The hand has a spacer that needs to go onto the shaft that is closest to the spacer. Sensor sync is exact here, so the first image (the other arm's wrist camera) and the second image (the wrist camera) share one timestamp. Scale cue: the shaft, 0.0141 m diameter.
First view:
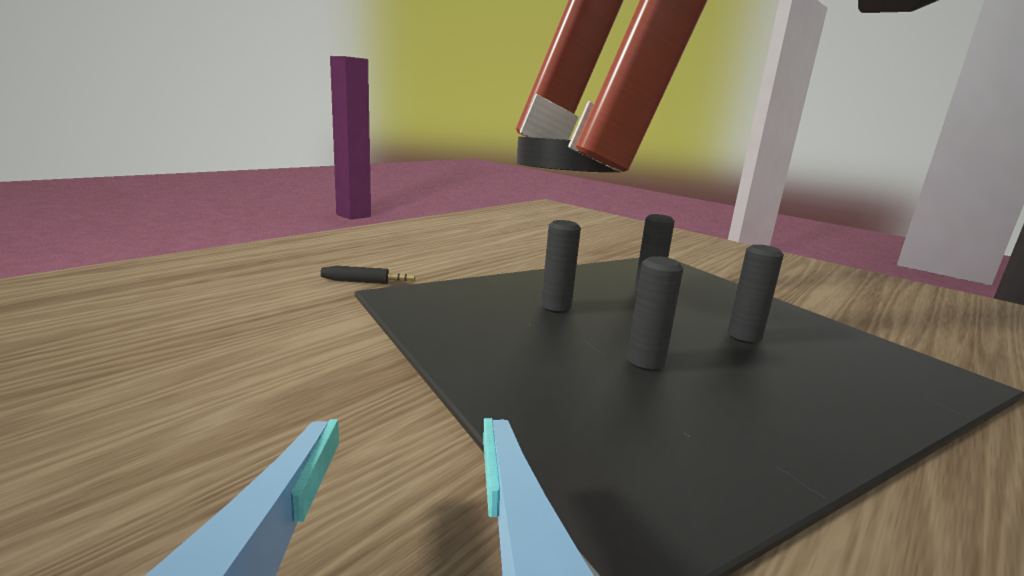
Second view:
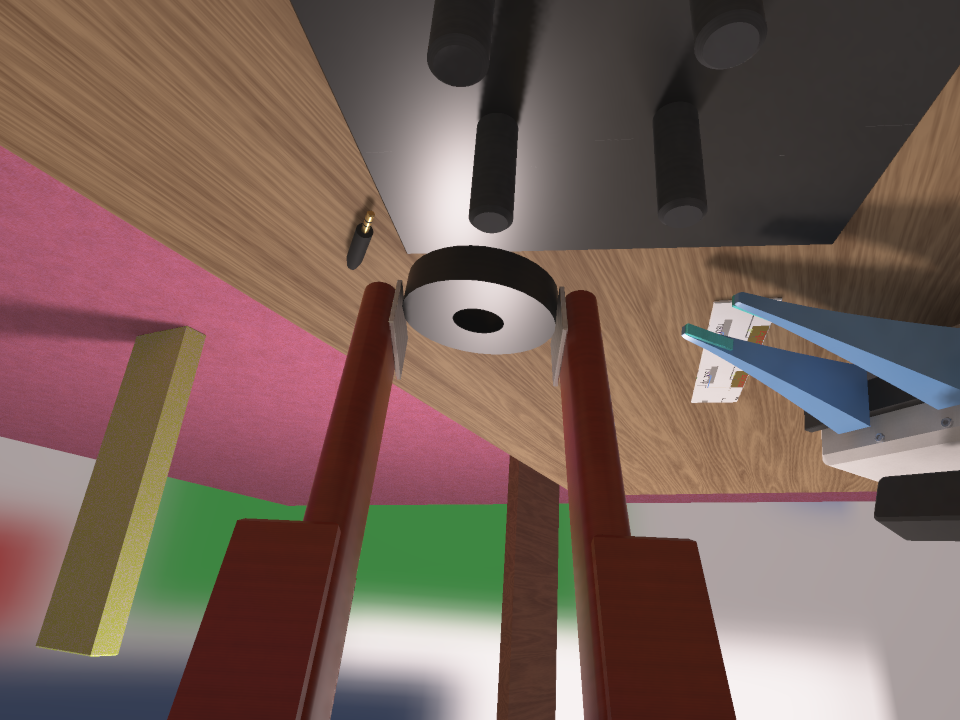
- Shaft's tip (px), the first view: [565, 222]
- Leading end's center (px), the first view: [569, 167]
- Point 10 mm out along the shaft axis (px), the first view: [567, 199]
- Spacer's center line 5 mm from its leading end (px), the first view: [570, 155]
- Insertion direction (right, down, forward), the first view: [-0.07, 0.94, 0.34]
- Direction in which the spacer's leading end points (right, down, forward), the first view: [-0.07, 0.96, 0.28]
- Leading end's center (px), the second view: [482, 289]
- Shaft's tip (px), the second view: [490, 223]
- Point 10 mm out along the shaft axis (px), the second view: [488, 250]
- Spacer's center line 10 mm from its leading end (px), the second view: [478, 318]
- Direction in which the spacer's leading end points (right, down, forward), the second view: [0.13, -0.91, 0.40]
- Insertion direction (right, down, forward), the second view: [0.07, -0.92, 0.39]
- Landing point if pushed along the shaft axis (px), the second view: [487, 223]
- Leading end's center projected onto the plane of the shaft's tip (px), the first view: [563, 222]

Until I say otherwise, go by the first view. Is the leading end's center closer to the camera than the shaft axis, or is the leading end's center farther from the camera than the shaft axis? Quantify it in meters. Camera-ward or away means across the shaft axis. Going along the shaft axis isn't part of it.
0.0005 m farther

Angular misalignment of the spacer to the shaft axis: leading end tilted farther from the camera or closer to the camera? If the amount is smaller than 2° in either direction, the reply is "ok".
Closer

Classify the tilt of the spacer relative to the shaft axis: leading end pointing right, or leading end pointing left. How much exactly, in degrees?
1° right

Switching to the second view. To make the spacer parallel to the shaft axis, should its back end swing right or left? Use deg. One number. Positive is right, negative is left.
3

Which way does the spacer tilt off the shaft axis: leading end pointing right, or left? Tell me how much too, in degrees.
3° right

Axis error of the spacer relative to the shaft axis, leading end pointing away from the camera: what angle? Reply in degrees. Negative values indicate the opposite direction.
1
